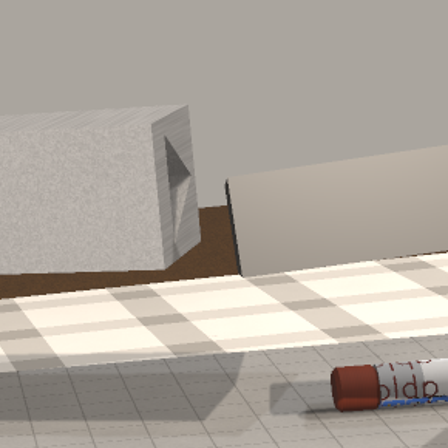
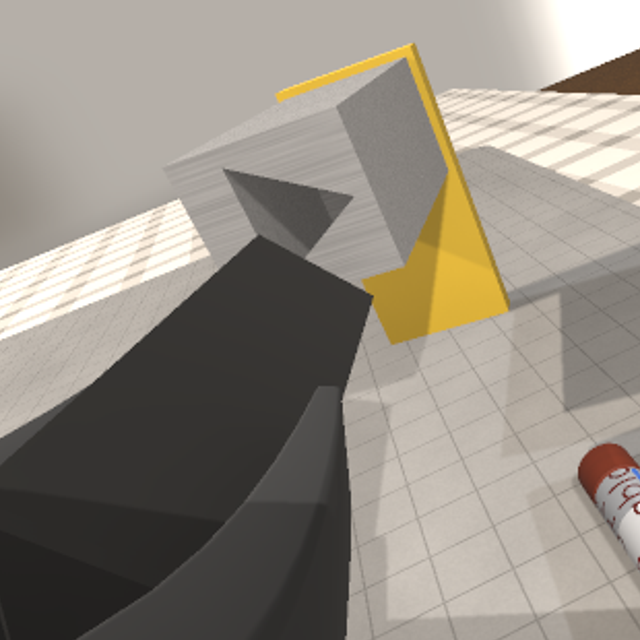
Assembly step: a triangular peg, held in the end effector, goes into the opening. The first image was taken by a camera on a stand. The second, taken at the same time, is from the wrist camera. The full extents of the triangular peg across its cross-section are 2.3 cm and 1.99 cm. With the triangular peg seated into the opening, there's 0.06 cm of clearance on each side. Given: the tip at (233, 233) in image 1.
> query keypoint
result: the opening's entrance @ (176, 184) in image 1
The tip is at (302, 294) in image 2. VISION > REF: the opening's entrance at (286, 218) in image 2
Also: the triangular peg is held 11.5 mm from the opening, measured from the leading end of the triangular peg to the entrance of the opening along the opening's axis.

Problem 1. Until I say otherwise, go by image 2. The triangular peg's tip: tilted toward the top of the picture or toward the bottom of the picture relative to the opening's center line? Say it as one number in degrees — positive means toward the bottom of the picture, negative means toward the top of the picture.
7

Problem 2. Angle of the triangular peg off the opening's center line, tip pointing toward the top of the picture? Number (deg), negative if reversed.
-7

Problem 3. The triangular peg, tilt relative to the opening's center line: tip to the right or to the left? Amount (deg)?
8 degrees left

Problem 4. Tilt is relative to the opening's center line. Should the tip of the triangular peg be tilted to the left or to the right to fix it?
The tip should be tilted to the right.

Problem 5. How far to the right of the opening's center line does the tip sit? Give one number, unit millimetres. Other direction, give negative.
4.9

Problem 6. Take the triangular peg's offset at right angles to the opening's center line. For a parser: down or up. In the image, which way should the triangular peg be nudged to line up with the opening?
up

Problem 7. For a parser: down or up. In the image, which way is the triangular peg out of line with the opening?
down

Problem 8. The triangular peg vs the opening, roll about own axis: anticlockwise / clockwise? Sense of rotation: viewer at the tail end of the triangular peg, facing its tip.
clockwise
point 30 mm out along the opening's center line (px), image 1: (311, 178)
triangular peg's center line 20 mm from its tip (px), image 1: (324, 220)
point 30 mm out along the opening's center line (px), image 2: (227, 278)
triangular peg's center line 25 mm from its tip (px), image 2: (273, 340)
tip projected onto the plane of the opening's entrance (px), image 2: (319, 271)
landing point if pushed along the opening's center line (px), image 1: (182, 235)

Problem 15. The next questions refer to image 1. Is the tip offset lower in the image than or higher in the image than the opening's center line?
lower

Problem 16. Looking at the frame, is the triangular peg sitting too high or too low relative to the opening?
Too low
